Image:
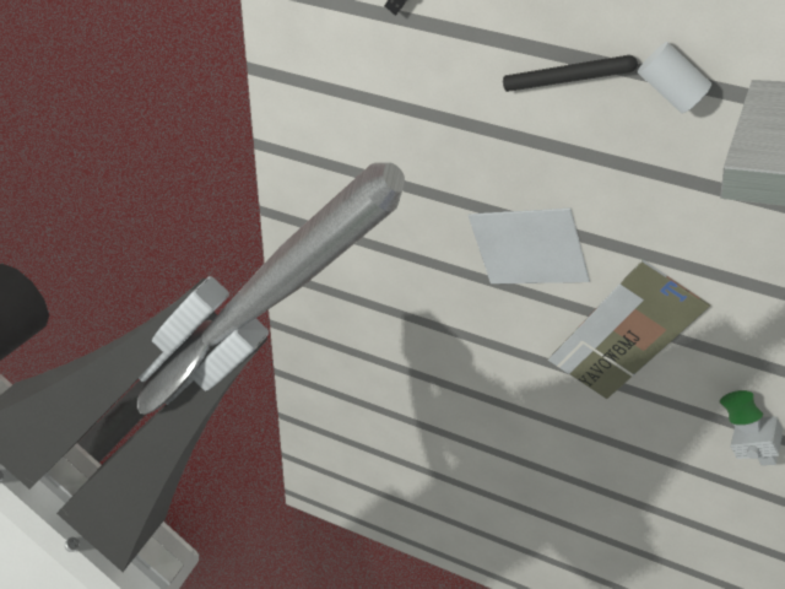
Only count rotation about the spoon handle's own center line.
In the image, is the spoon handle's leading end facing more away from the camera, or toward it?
toward

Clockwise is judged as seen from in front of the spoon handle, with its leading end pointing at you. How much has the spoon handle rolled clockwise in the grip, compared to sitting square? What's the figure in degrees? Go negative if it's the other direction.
-17.9
